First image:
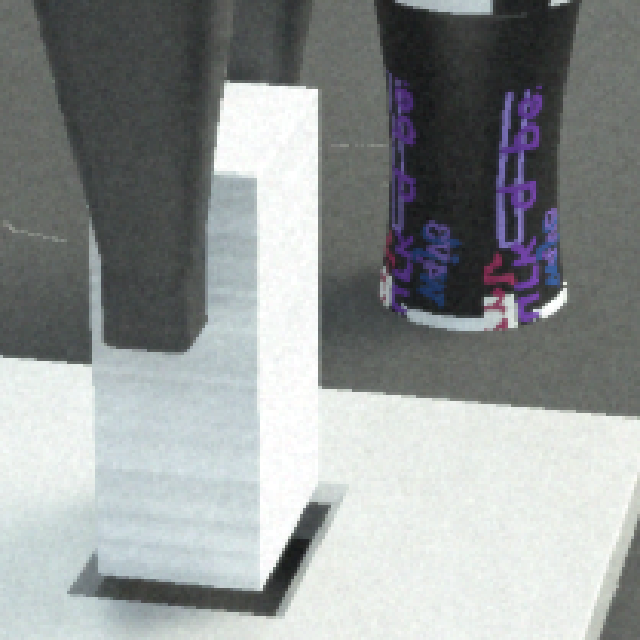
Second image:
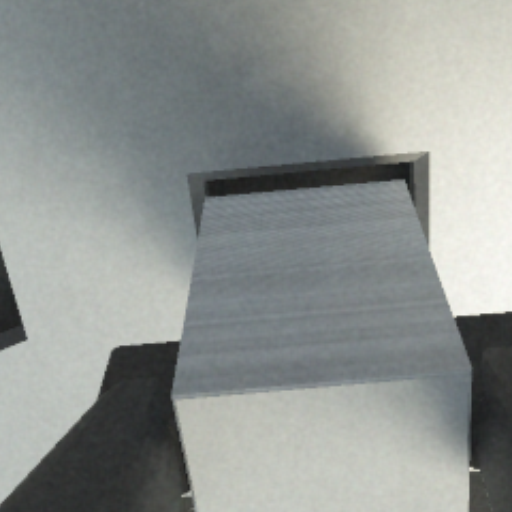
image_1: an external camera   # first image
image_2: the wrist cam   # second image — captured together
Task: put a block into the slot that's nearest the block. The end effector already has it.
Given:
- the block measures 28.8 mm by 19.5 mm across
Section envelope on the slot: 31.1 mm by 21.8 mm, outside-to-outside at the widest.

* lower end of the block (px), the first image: (211, 528)
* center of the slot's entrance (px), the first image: (213, 537)
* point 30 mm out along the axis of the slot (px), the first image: (210, 307)
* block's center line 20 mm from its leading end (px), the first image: (209, 376)
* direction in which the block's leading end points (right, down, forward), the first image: [-0.01, 0.94, 0.35]
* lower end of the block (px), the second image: (309, 249)
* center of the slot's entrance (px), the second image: (314, 245)
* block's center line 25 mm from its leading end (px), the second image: (317, 332)
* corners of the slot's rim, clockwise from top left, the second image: (202, 185), (416, 165), (417, 299), (222, 317)
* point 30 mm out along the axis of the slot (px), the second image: (326, 345)
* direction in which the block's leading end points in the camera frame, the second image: [-0.04, -0.55, 0.83]
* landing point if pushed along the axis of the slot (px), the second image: (309, 245)
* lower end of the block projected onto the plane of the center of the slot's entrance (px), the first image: (211, 540)

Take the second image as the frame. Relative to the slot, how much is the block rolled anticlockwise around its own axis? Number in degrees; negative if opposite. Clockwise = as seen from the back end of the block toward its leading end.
0

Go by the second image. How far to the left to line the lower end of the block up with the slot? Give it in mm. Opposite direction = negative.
-1

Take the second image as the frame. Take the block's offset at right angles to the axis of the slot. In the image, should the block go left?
No

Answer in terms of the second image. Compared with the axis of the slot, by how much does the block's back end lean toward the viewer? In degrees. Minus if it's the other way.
0

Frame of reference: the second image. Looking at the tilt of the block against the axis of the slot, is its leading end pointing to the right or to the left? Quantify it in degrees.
0°

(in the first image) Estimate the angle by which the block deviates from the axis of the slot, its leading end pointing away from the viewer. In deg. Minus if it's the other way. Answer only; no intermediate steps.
0

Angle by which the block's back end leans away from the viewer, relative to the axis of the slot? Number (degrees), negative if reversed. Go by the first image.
0
